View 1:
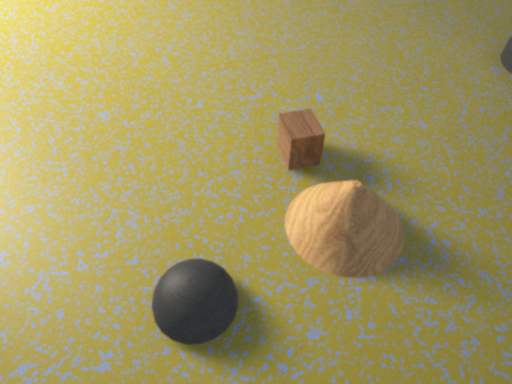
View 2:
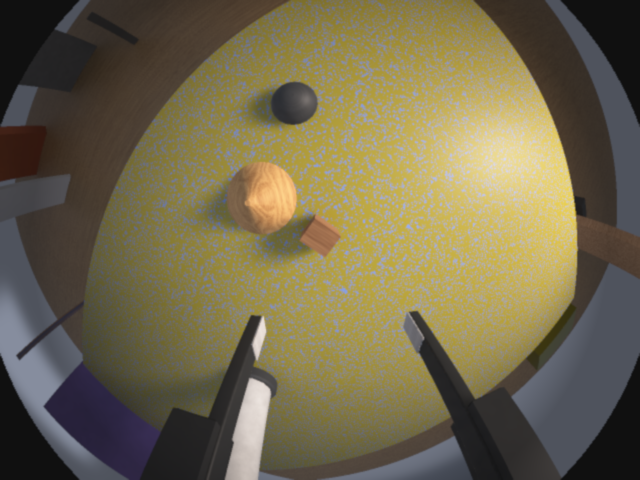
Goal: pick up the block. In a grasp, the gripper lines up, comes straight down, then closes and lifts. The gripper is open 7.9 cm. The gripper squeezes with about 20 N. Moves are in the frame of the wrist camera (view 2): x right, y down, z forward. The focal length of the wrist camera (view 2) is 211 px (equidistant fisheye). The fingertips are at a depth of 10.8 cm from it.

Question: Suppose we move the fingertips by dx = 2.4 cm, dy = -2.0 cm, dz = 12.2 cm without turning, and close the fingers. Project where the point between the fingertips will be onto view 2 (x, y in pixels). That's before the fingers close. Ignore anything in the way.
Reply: (350, 263)

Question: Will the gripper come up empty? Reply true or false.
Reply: true

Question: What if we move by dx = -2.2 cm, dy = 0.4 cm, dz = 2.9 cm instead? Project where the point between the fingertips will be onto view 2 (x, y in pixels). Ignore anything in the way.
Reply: (301, 313)

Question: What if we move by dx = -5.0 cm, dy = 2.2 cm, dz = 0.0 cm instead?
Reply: (251, 354)

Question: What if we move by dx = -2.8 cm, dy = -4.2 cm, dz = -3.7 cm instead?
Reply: (264, 252)

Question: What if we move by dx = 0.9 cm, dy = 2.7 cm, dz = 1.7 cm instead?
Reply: (347, 350)
